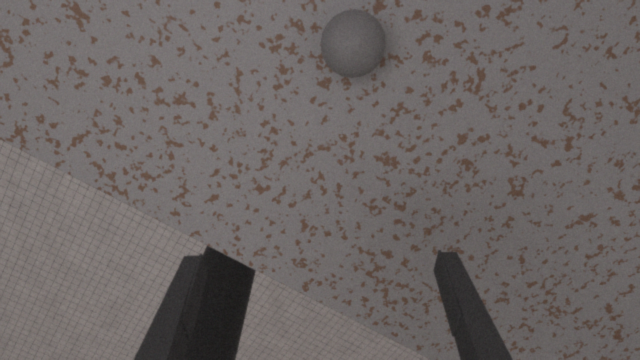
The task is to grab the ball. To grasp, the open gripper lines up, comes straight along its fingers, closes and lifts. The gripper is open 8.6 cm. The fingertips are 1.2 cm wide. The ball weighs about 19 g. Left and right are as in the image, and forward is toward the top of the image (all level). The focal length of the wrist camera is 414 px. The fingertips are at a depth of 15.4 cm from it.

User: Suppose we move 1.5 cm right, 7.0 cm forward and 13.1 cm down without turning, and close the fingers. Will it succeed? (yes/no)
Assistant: yes
